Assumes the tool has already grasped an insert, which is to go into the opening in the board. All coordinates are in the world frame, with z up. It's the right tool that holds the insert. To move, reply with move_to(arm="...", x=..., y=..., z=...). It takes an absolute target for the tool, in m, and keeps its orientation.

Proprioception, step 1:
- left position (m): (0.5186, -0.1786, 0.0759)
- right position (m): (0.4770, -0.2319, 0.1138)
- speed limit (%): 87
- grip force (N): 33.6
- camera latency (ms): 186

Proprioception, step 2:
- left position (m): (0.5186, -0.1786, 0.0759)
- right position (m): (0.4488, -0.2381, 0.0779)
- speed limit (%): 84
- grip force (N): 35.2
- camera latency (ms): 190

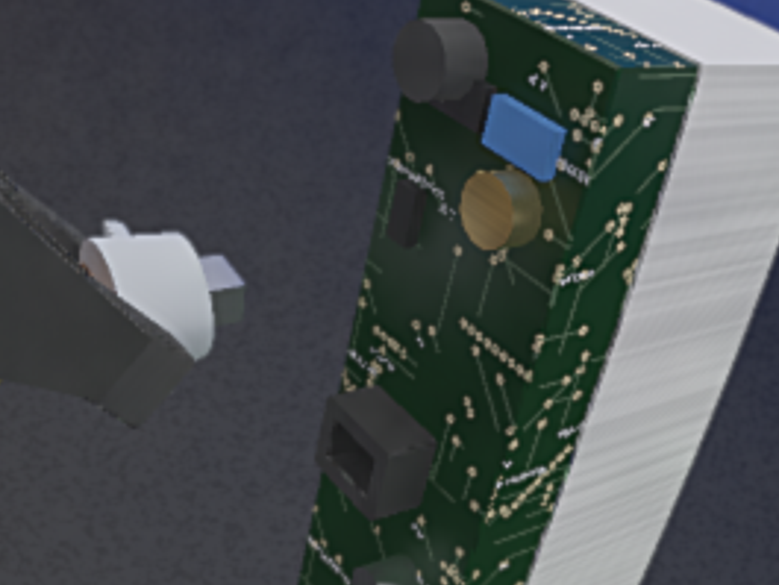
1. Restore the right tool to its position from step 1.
move_to(arm="right", x=0.4770, y=-0.2319, z=0.1138)
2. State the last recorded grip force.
35.2 N
